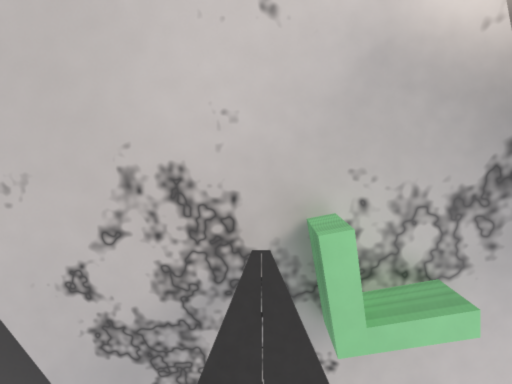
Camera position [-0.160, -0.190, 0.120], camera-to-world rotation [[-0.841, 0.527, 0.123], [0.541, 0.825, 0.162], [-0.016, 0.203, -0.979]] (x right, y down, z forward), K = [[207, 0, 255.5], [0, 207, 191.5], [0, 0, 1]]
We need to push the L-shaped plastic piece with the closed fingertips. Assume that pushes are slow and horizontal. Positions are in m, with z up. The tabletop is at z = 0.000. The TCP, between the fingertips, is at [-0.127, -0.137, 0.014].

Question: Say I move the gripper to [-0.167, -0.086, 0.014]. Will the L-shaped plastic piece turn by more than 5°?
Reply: Yes

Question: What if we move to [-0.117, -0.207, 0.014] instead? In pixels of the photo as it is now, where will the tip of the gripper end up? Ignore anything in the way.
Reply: [171, 164]
